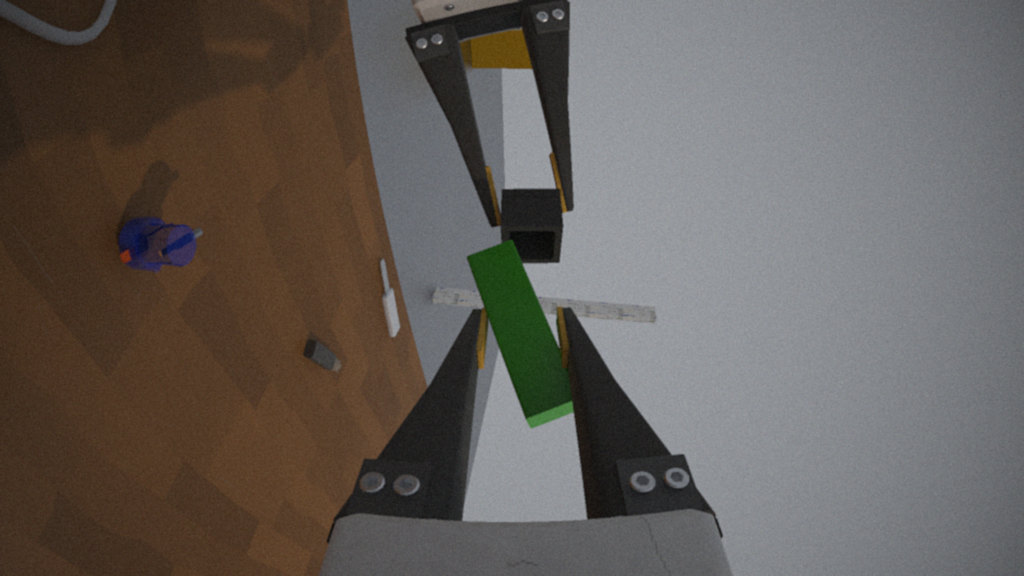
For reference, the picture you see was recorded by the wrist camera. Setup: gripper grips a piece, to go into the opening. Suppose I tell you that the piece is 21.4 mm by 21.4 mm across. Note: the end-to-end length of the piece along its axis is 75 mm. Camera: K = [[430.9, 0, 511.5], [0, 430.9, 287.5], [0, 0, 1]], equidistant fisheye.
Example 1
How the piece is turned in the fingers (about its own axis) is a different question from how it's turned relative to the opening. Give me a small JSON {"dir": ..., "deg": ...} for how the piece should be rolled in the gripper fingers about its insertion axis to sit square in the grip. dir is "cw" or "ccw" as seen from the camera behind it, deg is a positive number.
{"dir": "cw", "deg": 6}
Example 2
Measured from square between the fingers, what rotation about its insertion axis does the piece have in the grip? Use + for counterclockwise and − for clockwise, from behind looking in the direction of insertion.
6°
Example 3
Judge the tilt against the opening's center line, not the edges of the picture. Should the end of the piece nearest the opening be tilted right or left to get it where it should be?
right
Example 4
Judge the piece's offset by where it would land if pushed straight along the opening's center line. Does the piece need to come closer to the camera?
No.
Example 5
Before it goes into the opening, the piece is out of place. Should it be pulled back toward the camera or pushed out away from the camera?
Pushed out
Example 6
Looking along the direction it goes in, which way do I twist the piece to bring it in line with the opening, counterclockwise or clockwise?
Twist it 7° clockwise.
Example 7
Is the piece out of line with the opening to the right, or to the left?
left
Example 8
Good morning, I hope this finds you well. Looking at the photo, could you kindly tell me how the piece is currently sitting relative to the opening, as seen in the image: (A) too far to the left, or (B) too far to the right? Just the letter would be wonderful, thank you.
A
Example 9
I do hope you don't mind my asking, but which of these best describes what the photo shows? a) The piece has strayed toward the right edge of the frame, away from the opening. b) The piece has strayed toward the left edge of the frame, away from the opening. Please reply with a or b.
b
